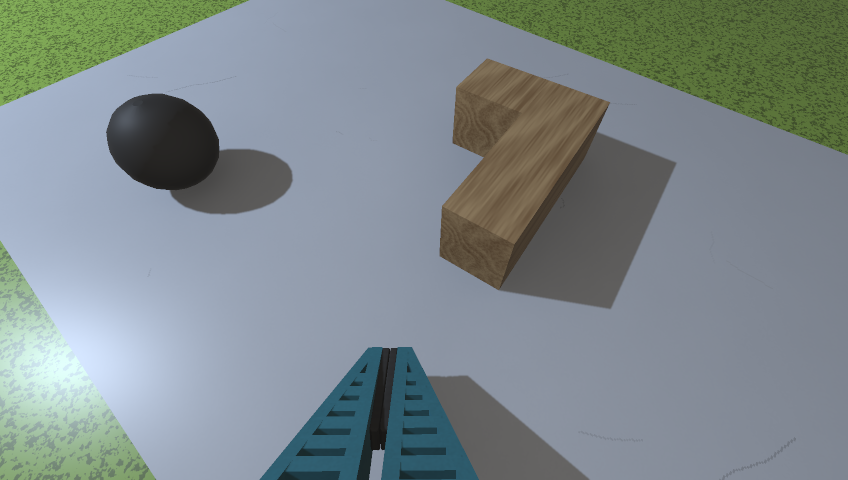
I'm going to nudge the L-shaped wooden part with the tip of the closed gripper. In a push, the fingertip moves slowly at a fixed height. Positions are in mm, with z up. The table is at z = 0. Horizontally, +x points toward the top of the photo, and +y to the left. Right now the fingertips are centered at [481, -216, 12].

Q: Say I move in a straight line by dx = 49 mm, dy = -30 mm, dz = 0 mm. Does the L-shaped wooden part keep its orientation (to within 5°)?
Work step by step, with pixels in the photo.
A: The push goes from [390, 356] to [479, 220].
In the photo, it goes mostly up.
The center of mass is at [517, 159]. Projected to the push's height, it's at [516, 164].
The push's line passes through the center of mass.
Pushing up, through the center of mass, slides it with almost no turn.
Answer: Yes

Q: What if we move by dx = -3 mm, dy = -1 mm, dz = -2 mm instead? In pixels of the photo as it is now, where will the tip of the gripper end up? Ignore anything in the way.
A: [394, 368]

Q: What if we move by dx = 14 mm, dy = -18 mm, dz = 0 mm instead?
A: [450, 311]
